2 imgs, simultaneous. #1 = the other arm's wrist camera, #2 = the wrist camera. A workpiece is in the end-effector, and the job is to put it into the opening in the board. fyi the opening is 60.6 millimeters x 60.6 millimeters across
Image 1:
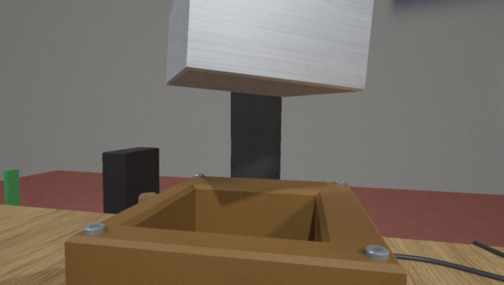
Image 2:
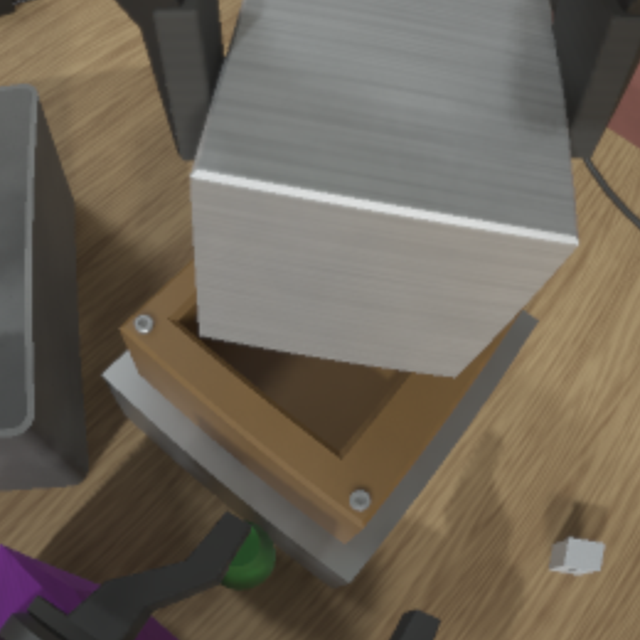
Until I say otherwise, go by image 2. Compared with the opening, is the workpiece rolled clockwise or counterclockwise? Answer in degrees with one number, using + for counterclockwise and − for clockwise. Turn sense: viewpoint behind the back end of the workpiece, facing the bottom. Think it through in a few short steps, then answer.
Across its bottom, its midline runs from [228, 226] to [456, 266]
Matched to the opening, that would run from [255, 180] to [437, 317]
So it's rolled about 31° counterclockwise
=> 31

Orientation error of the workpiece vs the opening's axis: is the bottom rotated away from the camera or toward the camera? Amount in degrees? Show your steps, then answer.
If it were straight, the workpiece would be seen about 31° from end-on
It's seen about 29° from end-on
Its back end leans 31 - 29 = 2° toward the camera, so its bottom points away from the camera
=> away, 2°

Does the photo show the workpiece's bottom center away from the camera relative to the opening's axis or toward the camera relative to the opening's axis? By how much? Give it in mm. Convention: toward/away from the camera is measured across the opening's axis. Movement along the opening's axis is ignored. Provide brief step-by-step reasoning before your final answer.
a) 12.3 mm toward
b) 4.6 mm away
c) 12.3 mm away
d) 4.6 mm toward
Image 2: bottom at [343, 247], opening at [322, 310]
Image 1: bottom at [251, 87], opening at [240, 204]
Let g be the gap along the axis, d the offset away from image 2's camera, and s the offset to the right in image 2
s ≈ 2.1 mm
In image 2 it looks 15.5 mm out along the axis: 0.43 g + 0.9 d - 0.01 s = 15.5
In image 1 it looks 42.9 mm out along the axis: 0.96 g + 0.26 d + 0.07 s = 42.9
Solving: g = 45.8 mm, d = -4.6 mm
=> d

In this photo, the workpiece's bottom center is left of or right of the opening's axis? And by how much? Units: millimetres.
right, 2.1 mm

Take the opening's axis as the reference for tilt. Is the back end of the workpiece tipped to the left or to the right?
right

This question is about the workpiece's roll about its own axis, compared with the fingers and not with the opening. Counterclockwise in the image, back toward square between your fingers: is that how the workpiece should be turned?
Yes

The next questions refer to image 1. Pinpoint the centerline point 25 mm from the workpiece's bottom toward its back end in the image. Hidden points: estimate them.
[255, 19]

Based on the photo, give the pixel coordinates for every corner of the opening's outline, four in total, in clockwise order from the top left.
[127, 223], [195, 185], [316, 191], [322, 239]

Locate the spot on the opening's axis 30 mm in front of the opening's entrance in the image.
[241, 129]

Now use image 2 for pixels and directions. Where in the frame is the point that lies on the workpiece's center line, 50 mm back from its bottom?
[387, 116]

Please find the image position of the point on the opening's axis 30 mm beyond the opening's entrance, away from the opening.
[332, 261]

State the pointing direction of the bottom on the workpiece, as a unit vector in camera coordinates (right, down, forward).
[-0.10, 0.58, 0.81]

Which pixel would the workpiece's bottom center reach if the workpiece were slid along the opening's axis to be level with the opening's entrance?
[326, 325]

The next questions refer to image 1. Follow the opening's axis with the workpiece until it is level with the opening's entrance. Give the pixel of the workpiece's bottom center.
[249, 207]

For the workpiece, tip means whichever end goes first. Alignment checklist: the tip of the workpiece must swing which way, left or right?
right

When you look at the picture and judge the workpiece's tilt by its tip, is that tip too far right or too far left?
The tip is too far left.

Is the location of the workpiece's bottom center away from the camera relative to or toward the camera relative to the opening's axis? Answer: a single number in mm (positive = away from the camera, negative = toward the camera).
-3.8

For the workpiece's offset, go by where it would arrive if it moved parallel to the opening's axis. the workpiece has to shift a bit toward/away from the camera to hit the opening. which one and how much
away, 3.8 mm
